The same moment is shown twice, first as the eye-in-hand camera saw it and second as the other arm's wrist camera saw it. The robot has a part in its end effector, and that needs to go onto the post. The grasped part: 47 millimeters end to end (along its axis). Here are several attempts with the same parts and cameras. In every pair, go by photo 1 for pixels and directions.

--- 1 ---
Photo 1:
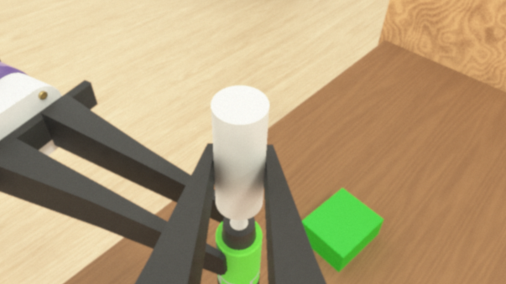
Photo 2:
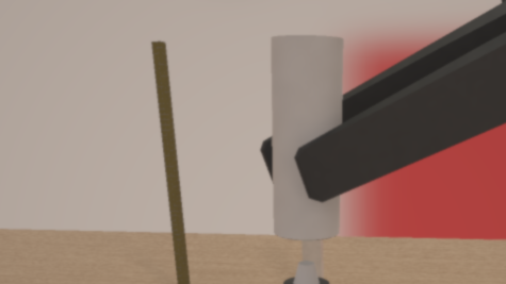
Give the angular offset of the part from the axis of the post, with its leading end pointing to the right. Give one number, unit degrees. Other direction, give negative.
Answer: 0

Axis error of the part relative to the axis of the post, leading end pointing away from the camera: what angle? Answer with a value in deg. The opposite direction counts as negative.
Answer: 0

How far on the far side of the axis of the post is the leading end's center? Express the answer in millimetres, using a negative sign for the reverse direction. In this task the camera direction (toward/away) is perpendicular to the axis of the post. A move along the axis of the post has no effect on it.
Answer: 0.0

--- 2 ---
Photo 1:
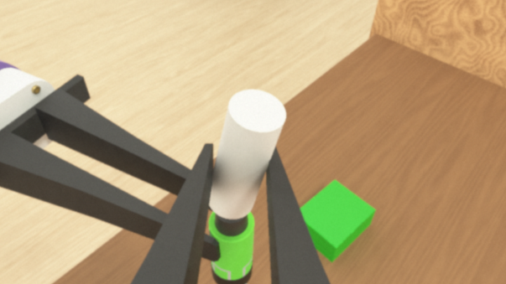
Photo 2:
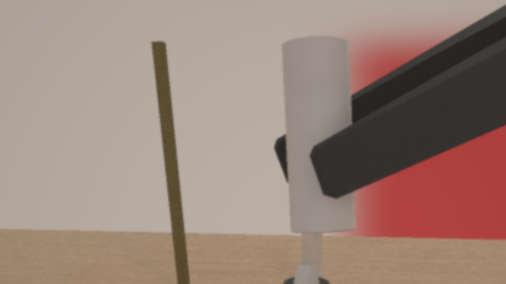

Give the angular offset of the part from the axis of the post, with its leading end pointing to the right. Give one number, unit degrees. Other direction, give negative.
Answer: -10

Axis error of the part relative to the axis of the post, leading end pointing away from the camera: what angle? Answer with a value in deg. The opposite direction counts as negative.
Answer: 3

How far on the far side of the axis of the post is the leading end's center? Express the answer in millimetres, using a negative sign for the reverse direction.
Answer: -4.9

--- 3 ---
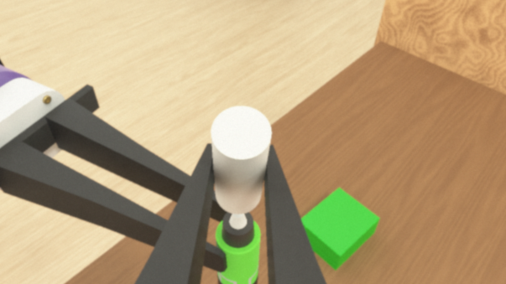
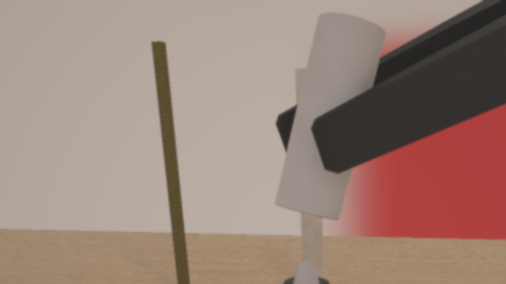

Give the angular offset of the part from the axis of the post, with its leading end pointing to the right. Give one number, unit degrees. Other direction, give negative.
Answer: -1

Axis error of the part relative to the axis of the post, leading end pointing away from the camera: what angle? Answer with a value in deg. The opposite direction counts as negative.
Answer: 16

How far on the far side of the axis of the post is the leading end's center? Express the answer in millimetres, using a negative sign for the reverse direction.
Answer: -0.1
